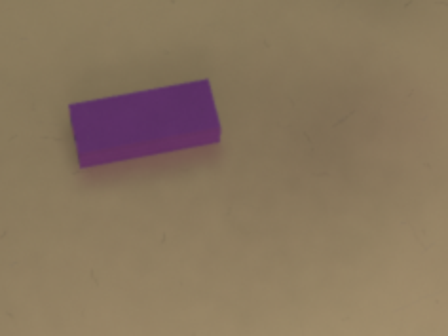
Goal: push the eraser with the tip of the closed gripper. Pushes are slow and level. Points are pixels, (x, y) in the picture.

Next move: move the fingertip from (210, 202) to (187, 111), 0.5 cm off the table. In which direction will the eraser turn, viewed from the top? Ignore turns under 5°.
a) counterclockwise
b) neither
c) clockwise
a
